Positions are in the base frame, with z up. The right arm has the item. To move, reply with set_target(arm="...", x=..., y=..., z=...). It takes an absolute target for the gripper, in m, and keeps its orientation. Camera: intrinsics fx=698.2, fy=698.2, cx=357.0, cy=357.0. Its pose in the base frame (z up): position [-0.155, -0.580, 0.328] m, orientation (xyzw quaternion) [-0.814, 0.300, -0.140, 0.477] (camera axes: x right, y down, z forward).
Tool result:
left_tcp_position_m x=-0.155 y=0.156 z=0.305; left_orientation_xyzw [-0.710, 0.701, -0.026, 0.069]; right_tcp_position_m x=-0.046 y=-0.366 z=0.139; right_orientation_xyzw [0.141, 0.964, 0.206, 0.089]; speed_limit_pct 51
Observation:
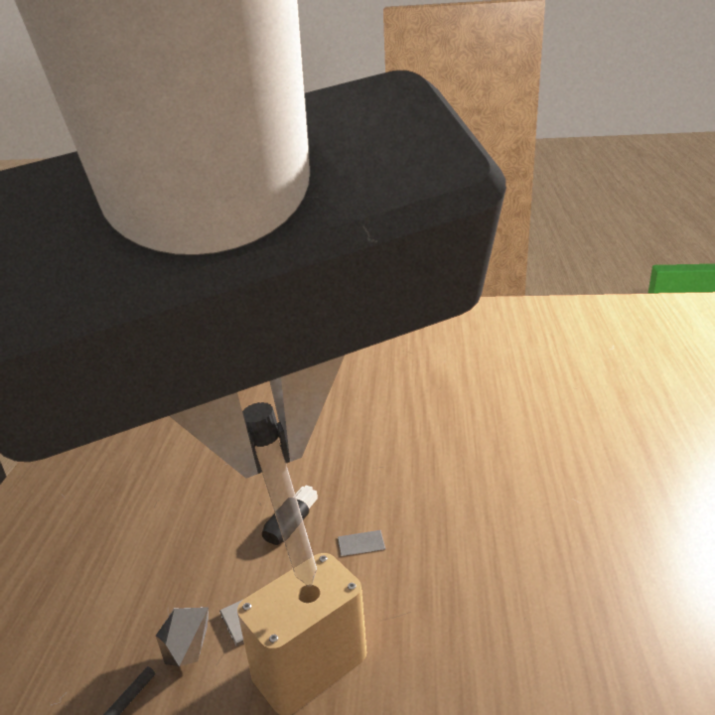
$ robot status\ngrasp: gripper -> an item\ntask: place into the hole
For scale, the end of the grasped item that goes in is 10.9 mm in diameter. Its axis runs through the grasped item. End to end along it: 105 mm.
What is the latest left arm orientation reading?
[-0.710, 0.701, -0.026, 0.069]
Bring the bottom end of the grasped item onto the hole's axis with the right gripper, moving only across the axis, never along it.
set_target(arm="right", x=-0.045, y=-0.361, z=0.139)
